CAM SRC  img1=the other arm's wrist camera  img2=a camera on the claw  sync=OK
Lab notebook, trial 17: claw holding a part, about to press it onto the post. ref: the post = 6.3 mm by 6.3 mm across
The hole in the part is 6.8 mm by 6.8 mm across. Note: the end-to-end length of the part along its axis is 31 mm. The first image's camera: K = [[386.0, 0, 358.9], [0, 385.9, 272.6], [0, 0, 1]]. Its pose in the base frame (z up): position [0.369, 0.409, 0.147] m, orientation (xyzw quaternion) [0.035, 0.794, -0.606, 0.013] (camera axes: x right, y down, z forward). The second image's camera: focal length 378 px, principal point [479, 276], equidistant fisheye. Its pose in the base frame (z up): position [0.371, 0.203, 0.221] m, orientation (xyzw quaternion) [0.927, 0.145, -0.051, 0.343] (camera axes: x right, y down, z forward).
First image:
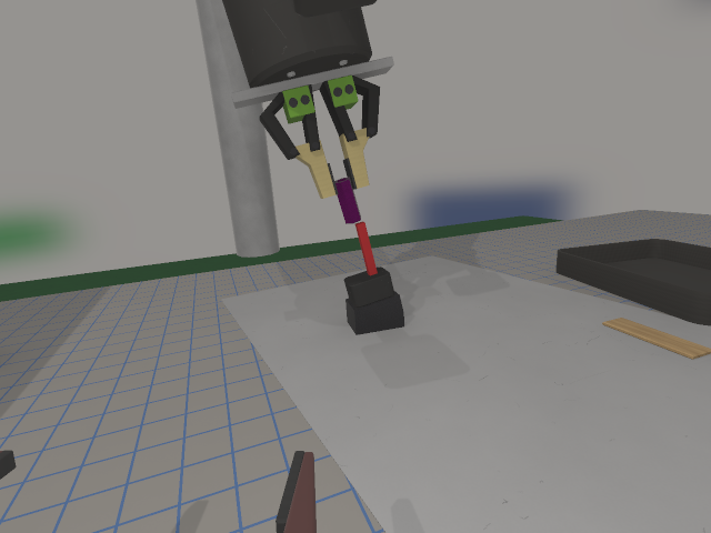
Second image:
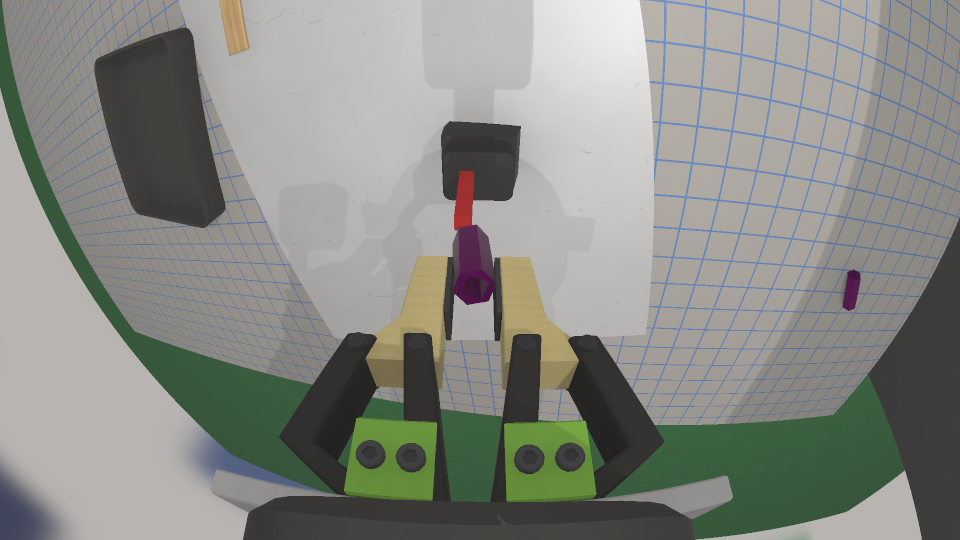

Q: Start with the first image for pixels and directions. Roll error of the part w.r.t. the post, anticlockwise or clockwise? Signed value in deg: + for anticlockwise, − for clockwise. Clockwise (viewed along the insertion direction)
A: -20

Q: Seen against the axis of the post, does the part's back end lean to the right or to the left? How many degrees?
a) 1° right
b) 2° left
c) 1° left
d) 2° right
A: b

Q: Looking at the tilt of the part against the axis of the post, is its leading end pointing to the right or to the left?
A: right

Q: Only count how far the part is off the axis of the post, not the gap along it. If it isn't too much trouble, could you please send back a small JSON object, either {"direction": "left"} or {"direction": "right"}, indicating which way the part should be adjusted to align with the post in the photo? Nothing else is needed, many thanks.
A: {"direction": "right"}

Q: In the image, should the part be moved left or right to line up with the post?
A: Right

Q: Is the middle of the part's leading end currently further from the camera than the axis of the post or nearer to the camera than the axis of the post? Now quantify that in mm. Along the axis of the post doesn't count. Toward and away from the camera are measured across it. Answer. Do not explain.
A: further, 5.0 mm

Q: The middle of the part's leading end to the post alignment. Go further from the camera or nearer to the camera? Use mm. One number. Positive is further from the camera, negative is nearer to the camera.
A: -5.0

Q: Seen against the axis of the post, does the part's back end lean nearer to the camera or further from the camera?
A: nearer
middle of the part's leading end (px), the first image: [353, 220]
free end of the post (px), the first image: [359, 223]
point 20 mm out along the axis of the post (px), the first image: [353, 196]
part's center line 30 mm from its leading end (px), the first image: [342, 181]
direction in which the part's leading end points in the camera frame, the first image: [0.27, 0.87, 0.42]
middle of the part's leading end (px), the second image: [470, 239]
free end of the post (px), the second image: [462, 223]
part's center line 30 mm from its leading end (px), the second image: [474, 285]
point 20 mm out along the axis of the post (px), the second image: [460, 256]
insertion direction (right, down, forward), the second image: [0.01, -0.63, 0.77]
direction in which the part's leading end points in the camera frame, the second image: [-0.06, -0.54, 0.84]
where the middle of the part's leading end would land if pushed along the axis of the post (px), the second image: [470, 236]
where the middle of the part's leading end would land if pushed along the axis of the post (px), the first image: [354, 223]

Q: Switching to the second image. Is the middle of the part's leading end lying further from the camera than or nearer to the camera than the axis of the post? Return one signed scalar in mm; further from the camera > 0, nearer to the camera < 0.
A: 5.6

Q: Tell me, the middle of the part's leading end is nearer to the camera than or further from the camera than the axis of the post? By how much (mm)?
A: further, 5.6 mm
